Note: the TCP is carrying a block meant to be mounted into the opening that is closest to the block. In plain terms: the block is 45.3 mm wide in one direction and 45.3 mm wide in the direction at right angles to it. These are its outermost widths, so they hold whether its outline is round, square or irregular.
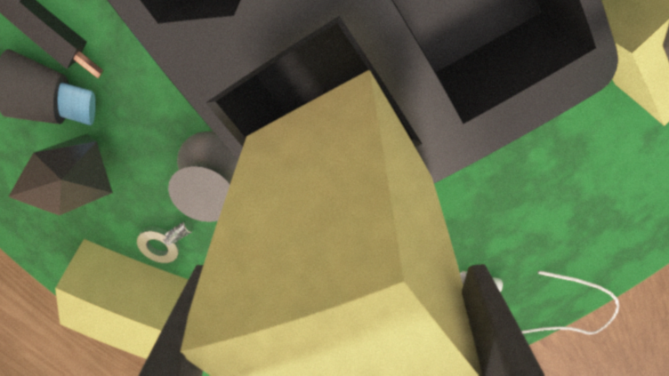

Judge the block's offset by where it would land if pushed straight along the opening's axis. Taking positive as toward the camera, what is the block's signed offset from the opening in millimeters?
-11.9 mm
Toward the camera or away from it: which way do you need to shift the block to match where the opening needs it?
Toward
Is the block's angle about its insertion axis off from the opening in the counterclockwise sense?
No.
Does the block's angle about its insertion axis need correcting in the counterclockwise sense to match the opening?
Yes.
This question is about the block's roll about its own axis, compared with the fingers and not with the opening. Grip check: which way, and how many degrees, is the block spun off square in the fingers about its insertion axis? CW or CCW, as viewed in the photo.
CCW 30.6°
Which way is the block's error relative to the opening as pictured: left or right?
Right
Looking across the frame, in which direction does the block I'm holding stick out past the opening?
To the right.
